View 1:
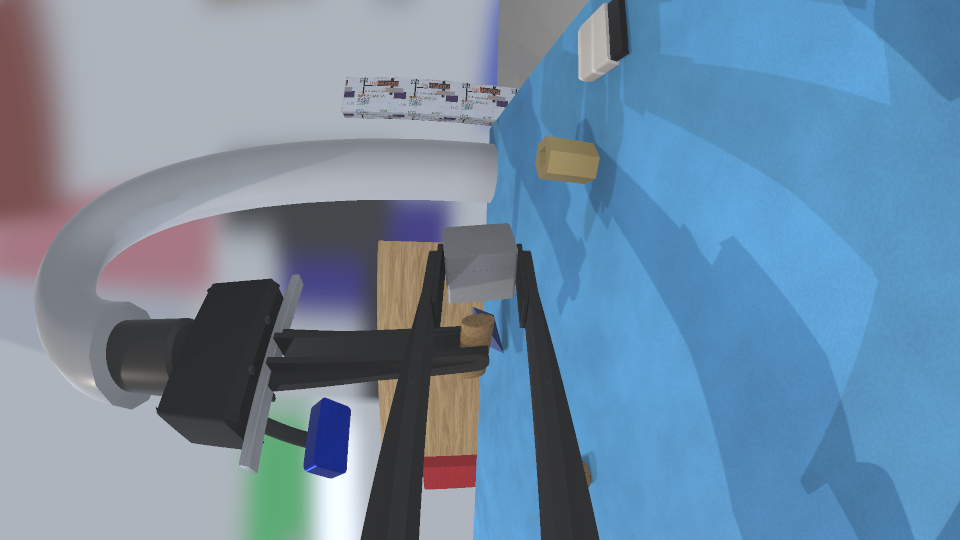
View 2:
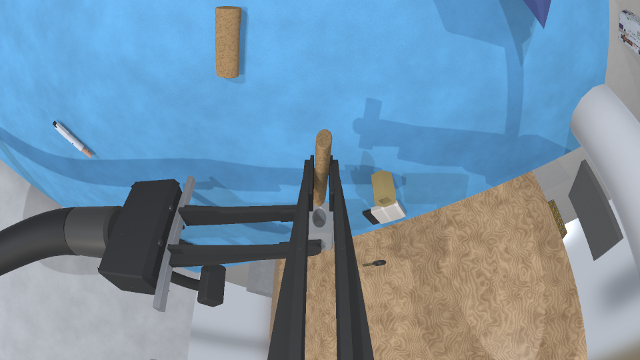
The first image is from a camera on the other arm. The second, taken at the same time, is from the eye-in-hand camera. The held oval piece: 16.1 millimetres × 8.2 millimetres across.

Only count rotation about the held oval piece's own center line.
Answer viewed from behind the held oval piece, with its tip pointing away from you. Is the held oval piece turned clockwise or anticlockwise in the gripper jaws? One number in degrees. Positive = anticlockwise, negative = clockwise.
-7
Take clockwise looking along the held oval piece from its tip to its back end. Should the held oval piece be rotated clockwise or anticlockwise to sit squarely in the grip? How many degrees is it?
clockwise, 7 degrees
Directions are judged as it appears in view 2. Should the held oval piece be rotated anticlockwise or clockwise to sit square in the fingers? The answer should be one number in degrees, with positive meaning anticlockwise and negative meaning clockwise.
7
